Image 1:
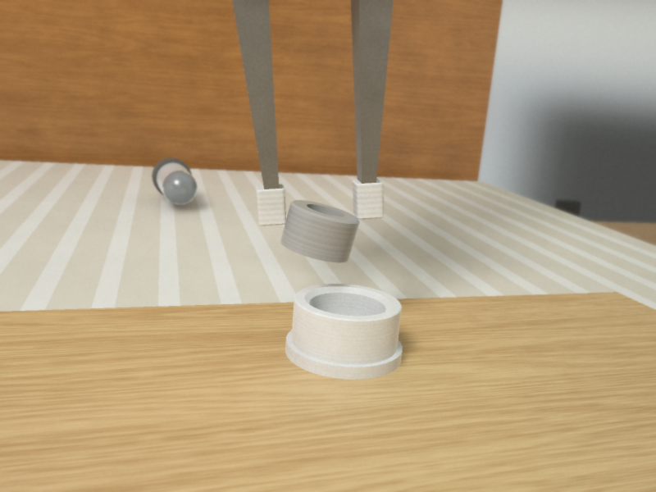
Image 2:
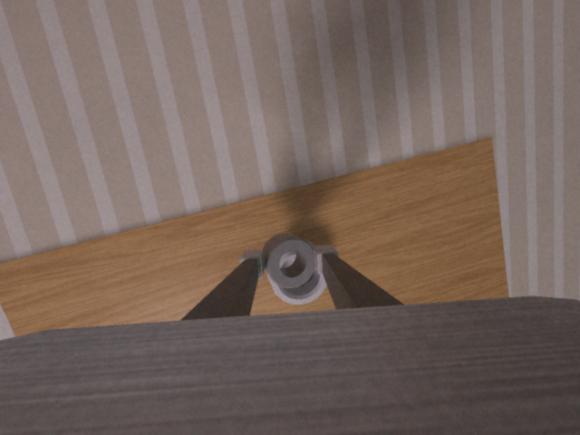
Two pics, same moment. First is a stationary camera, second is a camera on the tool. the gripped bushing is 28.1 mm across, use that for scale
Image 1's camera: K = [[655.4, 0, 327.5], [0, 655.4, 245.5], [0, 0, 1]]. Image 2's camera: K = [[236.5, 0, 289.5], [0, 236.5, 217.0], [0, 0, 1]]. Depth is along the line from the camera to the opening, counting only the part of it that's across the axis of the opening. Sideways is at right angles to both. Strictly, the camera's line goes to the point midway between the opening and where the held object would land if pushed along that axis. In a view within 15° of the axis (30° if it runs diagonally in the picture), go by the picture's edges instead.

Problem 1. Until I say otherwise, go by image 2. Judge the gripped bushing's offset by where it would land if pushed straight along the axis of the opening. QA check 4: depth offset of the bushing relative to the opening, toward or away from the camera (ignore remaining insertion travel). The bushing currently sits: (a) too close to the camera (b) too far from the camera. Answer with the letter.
a
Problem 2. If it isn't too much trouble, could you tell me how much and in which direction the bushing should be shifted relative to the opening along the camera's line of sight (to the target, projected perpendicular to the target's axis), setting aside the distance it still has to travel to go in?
22.8 mm away from the camera
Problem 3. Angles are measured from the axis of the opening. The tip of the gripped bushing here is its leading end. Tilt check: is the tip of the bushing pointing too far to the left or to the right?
left
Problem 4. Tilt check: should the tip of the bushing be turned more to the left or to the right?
right
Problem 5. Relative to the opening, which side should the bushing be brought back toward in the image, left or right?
Right
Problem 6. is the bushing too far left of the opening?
yes
